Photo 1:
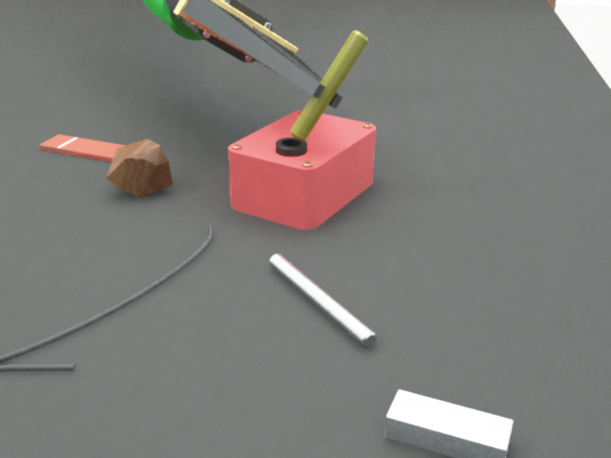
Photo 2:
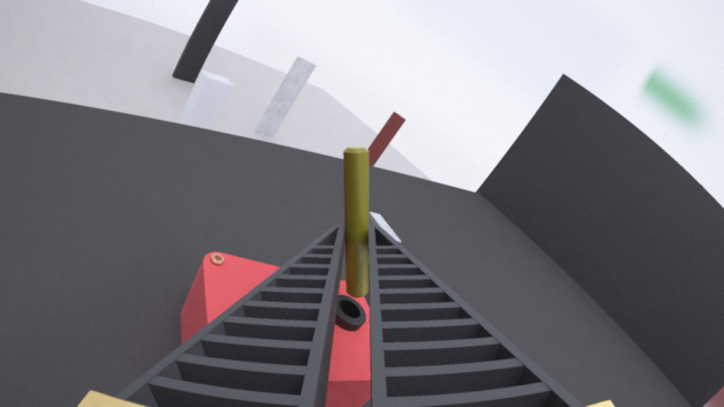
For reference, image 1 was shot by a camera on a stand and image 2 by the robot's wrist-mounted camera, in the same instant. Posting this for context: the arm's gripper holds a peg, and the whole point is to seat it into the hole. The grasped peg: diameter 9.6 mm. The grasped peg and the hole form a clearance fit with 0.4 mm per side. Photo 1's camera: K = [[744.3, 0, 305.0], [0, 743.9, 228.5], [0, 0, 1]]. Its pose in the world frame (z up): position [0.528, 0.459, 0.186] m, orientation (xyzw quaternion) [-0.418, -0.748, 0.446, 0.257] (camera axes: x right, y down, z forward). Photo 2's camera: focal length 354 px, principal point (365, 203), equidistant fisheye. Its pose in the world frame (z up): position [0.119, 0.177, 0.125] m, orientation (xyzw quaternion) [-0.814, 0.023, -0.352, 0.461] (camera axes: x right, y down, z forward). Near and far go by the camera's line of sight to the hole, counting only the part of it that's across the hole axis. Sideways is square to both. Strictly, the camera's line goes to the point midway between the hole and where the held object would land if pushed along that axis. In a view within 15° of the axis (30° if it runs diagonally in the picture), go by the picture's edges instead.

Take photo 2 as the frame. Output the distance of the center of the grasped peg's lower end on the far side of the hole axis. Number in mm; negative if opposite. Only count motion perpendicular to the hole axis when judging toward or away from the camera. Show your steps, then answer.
Photo 2: tip at (357, 293), hole at (350, 308)
Photo 1: tip at (296, 138), hole at (291, 142)
Let g be the gap along the axis, d the offset away from photo 2's camera, and s the offset to the right in photo 2
s ≈ -1.8 mm
In photo 2 it looks 7.0 mm out along the axis: 0.83 g + 0.56 d = 7.0
In photo 1 it looks 2.5 mm out along the axis: 0.93 g - 0.36 d - 0.06 s = 2.5
Solving: g = 4.7 mm, d = 5.5 mm
=> 5.5
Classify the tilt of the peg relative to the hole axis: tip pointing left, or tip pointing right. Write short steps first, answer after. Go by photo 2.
Tip at (357, 293)
50 mm back along its center line: (356, 179)
If it were straight, that would be at (429, 204)
The difference has a component of 72.4 px left
At about 2.62 px/mm, that's 72.4 / 2.62 = 27.6 mm
Its top leans asin(27.6 / 50) = 34° that way, so its tip points right
=> Right
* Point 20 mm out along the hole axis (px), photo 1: (291, 106)
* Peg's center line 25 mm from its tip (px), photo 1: (322, 97)
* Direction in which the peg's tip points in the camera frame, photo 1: [-0.53, 0.82, 0.21]
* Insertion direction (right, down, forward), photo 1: [-0.01, 0.88, 0.47]
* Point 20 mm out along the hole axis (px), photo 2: (376, 277)
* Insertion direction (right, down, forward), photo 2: [-0.55, 0.77, 0.33]
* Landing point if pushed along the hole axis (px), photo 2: (351, 300)
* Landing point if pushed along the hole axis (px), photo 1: (296, 146)
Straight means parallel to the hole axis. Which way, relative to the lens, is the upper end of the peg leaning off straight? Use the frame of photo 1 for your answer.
Away from the lens
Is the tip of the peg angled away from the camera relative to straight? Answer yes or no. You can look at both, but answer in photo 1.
no
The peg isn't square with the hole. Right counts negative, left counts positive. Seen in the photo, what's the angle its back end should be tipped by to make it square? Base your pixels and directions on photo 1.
32°
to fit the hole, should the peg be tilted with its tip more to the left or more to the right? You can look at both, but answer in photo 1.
right
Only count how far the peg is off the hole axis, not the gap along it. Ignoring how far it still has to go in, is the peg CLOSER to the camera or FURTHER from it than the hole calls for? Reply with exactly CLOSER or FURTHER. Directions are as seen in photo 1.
CLOSER
